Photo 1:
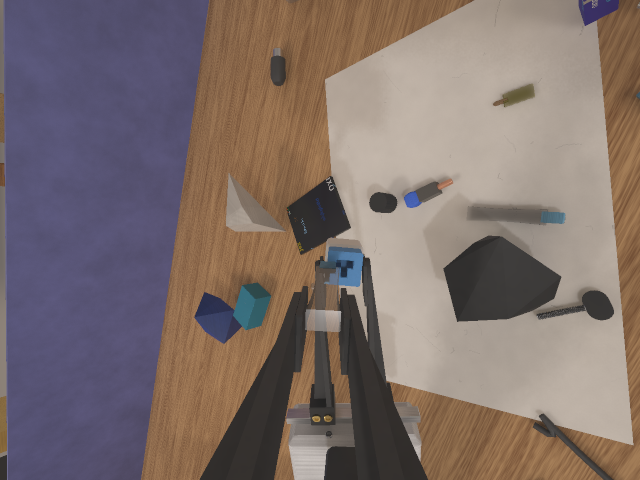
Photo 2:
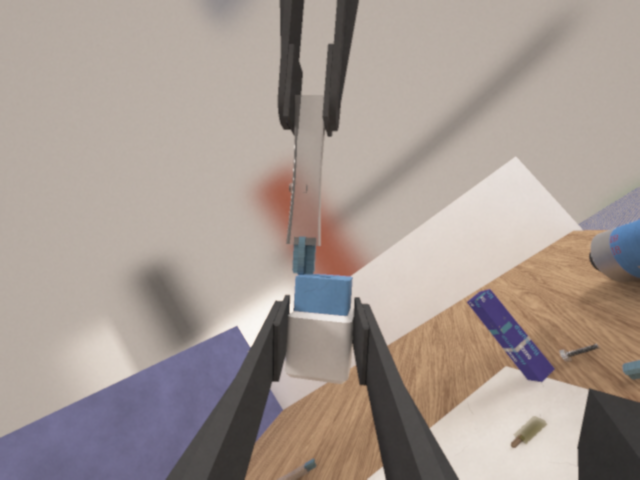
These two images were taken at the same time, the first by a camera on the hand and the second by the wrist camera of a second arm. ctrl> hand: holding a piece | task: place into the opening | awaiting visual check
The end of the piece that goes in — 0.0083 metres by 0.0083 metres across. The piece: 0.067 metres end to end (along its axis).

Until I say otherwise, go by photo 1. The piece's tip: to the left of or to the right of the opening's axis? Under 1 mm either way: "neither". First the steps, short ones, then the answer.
Tip at (328, 268), opening at (344, 268)
Gap along the axis ≈ 0.2 mm
Pushed straight in, it lands at (328, 268)
Its miss has a component of 16.3 px to the left
Scale that way ≈ 1.83 px/mm
Offset = 16.3 / 1.83 = 8.9 mm
Final answer: left
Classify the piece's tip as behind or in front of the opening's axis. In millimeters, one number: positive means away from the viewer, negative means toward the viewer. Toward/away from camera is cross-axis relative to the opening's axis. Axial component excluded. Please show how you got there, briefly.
Photo 1: tip at (328, 268), opening at (344, 268)
Photo 2: tip at (302, 274), opening at (325, 276)
Let g be the gap along the axis, d the offset away from photo 1's camera, and s the offset to the right in photo 1
s ≈ -8.9 mm
In photo 1 it looks -1.6 mm out along the axis: 0.27 g + 0.96 d + 0.09 s = -1.6
In photo 2 it looks 0.3 mm out along the axis: 1.0 g - 0.08 d = 0.3
Solving: g = 0.2 mm, d = -0.9 mm
Final answer: -0.9
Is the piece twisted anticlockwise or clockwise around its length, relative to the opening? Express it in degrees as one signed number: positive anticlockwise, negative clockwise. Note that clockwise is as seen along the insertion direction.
2
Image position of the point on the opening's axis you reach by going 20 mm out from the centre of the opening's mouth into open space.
(345, 279)
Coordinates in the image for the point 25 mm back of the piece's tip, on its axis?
(326, 282)
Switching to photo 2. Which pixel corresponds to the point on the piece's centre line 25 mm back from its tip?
(305, 208)
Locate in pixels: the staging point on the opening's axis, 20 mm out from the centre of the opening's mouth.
(329, 223)
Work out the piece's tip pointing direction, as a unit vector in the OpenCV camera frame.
[-0.05, 1.00, -0.03]
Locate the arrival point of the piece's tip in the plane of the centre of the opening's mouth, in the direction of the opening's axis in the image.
(302, 274)
